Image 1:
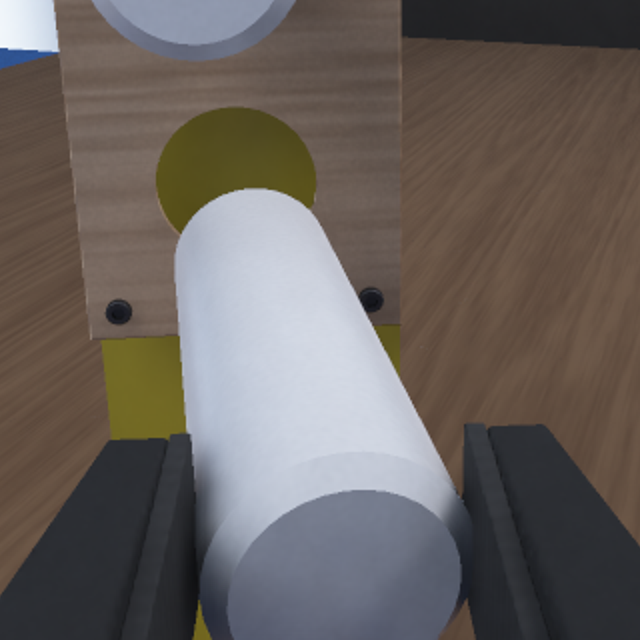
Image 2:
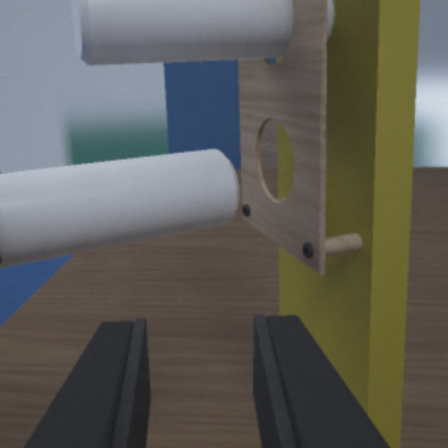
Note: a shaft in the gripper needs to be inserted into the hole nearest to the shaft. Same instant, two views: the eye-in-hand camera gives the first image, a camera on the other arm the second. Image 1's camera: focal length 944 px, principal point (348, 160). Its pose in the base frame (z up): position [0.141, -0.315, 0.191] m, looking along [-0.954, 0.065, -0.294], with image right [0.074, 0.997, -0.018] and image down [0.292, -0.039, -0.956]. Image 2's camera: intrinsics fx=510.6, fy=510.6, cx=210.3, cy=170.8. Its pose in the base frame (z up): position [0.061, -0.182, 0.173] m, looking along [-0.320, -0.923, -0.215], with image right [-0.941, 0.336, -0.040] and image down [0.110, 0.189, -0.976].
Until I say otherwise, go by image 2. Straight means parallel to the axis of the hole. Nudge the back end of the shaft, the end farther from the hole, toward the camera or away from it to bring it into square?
Away from it
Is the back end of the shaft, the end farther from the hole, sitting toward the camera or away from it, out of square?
Toward the camera
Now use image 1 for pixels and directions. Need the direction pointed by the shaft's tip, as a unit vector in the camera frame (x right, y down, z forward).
[-0.20, -0.27, 0.94]
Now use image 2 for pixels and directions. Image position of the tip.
(223, 186)
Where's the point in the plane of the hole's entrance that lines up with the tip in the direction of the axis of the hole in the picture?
(277, 179)
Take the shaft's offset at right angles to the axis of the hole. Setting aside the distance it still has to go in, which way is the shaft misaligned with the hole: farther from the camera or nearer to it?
Nearer
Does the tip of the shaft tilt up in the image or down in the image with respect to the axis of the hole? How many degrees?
Up, 1°
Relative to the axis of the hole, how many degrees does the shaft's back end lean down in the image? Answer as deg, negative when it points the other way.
+1
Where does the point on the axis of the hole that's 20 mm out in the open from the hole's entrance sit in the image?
(213, 167)
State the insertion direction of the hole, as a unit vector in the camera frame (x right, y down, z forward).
[0.94, -0.11, 0.32]
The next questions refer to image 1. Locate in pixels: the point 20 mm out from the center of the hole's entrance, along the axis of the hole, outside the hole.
(231, 228)
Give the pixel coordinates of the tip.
(251, 257)
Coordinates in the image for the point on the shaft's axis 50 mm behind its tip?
(304, 442)
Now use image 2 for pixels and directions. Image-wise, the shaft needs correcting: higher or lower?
Higher
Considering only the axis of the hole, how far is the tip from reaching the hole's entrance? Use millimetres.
18 mm
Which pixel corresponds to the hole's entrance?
(273, 160)
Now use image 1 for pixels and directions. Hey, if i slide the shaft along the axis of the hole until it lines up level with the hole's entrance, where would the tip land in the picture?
(253, 215)
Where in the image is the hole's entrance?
(236, 185)
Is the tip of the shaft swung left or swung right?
It's swung left.
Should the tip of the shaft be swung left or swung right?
It should be swung right.
